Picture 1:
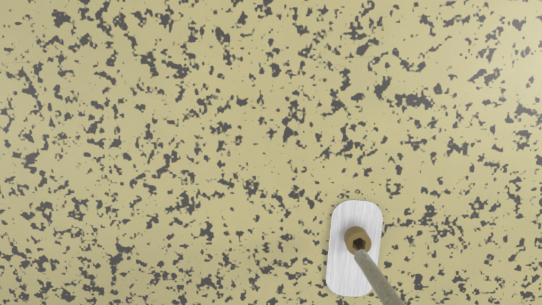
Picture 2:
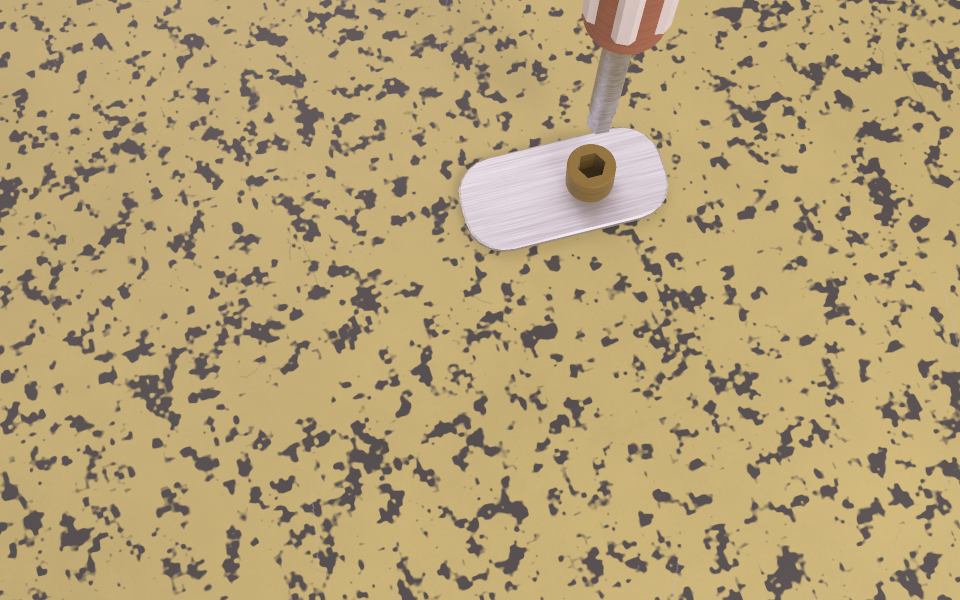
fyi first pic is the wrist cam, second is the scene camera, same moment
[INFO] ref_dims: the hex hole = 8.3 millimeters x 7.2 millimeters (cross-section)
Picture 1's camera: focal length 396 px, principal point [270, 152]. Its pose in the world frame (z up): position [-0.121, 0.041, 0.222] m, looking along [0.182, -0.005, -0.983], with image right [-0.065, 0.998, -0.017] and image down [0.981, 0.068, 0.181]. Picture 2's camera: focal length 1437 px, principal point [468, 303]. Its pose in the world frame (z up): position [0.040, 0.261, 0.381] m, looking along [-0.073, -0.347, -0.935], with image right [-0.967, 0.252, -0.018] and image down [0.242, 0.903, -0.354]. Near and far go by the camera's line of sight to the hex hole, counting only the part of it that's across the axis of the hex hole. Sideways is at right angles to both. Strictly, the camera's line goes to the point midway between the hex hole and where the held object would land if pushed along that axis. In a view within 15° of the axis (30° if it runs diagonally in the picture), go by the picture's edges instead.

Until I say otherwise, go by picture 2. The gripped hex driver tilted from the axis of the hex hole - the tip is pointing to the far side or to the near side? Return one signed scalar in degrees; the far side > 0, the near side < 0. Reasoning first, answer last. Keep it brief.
Tip at [599, 123]
50 mm back along its center line: [619, 41]
If it were straight, that would be at [613, 25]
The difference has a component of 15.0 px to the near side
At about 3.62 px/mm, that's 15.0 / 3.62 = 4.1 mm
Its rear end leans asin(4.1 / 50) = 5° that way, so its tip points to the far side
Answer: 5
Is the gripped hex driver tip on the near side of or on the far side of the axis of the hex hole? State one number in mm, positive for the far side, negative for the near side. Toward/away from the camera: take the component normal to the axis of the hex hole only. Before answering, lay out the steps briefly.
Picture 2: tip at [599, 123], hex hole at [591, 165]
Picture 1: tip at [360, 255], hex hole at [359, 244]
Let g be the gap along the axis, d the offset away from picture 2's camera, and s the offset to the right in picture 2
s ≈ 0.5 mm
In picture 2 it looks 11.7 mm out along the axis: 0.45 g + 0.9 d = 11.7
In picture 1 it looks 5.0 mm out along the axis: 0.44 g - 0.73 d - 0.53 s = 5.0
Solving: g = 18.3 mm, d = 3.8 mm
Answer: 3.8
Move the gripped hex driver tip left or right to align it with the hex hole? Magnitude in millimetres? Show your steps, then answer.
Tip at [599, 123], hex hole at [591, 165]
Gap along the axis ≈ 18.4 mm
Pushed straight in, it lands at [594, 153]
Its miss has a component of 1.6 px right
Scale that way ≈ 3.52 px/mm
Offset = 1.6 / 3.52 = 0.5 mm
Answer: 0.5 mm left
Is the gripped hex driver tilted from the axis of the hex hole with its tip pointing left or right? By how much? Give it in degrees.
2 degrees left
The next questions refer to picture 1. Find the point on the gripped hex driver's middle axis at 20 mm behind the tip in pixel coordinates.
[373, 274]
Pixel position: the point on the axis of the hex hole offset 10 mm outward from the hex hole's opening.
[362, 252]
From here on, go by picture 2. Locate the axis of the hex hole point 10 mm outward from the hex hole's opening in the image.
[593, 149]
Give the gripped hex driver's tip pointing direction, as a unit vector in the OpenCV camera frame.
[-0.01, 0.27, 0.96]
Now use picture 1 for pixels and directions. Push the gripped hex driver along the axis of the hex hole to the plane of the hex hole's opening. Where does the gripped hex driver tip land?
[353, 240]
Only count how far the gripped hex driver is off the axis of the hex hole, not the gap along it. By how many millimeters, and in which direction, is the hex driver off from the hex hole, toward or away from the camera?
3.4 mm toward the camera
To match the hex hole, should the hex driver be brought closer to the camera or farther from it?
Farther
